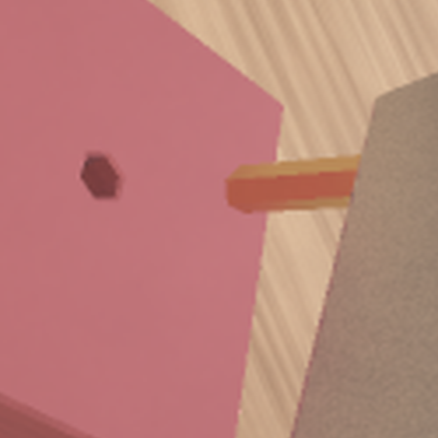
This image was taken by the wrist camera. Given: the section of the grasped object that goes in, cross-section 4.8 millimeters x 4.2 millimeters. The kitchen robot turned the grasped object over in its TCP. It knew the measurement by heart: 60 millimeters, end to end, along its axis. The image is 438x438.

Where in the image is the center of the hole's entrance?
[102, 176]
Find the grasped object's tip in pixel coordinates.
[240, 189]
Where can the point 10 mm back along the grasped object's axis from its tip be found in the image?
[308, 184]
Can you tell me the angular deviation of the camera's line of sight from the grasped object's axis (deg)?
40
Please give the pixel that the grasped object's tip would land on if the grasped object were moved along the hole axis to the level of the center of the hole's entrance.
[103, 250]
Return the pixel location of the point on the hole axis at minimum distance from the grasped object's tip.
[235, 112]
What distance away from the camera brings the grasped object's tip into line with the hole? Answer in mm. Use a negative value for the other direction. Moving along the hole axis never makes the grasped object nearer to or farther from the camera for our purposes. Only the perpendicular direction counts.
+4.5
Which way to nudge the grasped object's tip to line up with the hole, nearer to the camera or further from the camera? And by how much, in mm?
4.5 mm further
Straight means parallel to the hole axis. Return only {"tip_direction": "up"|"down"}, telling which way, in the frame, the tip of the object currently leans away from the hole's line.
{"tip_direction": "up"}
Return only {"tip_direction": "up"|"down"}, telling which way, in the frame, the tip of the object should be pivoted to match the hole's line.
{"tip_direction": "down"}
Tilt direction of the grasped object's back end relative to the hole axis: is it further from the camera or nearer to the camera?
nearer
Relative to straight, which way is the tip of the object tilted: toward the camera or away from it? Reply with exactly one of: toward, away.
away
